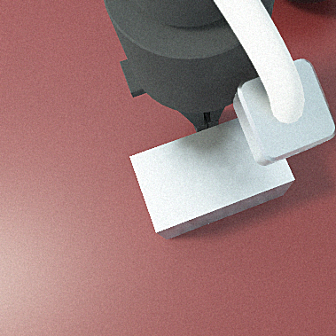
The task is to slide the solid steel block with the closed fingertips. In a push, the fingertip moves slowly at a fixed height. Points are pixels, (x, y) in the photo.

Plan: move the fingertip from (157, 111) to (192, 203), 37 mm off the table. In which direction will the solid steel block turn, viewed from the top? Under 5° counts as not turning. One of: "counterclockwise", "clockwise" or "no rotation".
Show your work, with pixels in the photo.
In the photo, it goes mostly down.
The center of mass is at (212, 177). Projected to the push's height, it's at (212, 172).
The push's line passes left of the center of mass.
Pushing down, left of the center of mass, turns it counterclockwise.
Answer: counterclockwise
